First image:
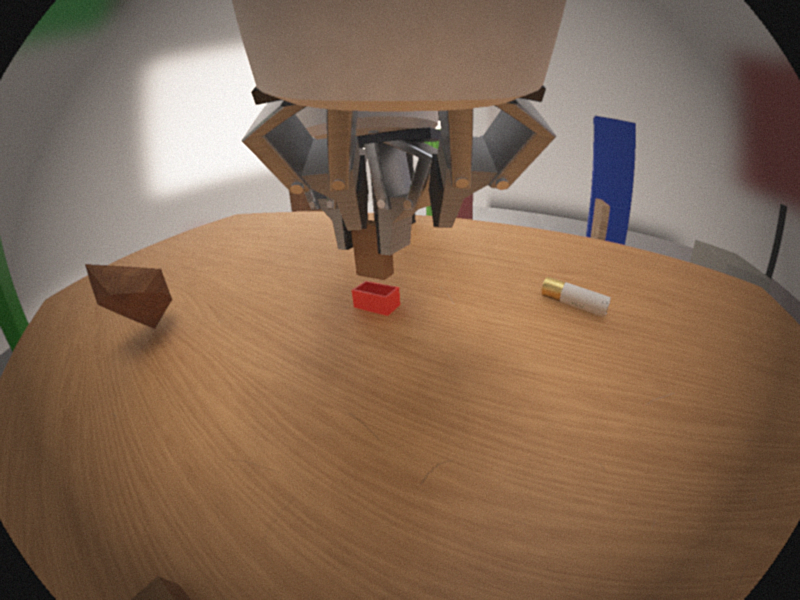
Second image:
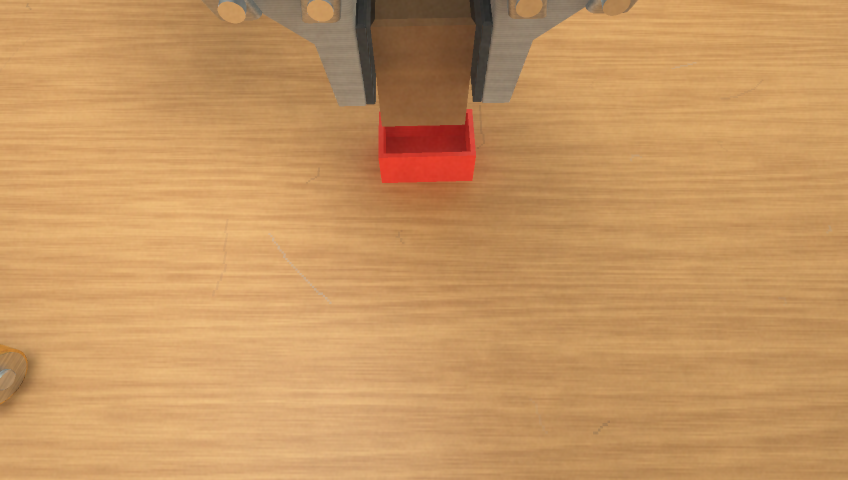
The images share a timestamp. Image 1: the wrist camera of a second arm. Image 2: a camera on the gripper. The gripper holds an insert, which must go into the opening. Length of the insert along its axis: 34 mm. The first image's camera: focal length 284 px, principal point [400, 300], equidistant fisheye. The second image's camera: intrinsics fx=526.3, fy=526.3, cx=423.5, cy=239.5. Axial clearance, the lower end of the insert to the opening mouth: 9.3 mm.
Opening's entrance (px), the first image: [375, 288]
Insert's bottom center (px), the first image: [375, 275]
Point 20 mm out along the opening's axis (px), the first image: [372, 259]
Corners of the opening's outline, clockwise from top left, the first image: [354, 289], [366, 281], [396, 287], [385, 296]
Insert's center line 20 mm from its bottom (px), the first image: [372, 245]
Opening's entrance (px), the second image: [426, 132]
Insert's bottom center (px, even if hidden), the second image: [422, 111]
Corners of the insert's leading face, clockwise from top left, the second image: [386, 99], [458, 97], [460, 124], [386, 125]
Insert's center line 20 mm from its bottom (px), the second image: [422, 55]
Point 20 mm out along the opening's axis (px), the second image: [426, 83]
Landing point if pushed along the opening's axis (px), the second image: [423, 133]
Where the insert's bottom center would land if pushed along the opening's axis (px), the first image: [376, 288]
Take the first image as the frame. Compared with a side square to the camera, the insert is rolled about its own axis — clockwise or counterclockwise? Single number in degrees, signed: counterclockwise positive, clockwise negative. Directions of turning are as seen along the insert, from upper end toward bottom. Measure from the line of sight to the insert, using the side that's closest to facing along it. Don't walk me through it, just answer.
-36
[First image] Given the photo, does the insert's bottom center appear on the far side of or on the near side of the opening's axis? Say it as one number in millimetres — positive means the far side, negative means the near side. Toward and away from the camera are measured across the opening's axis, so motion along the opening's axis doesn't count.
-0.5
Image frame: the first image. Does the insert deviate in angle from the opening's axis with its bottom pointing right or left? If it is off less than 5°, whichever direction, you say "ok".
ok
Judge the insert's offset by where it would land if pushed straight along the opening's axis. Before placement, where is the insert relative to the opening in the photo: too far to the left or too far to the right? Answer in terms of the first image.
It's too far to the right.
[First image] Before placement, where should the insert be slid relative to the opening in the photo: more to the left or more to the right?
It should be slid more to the left.
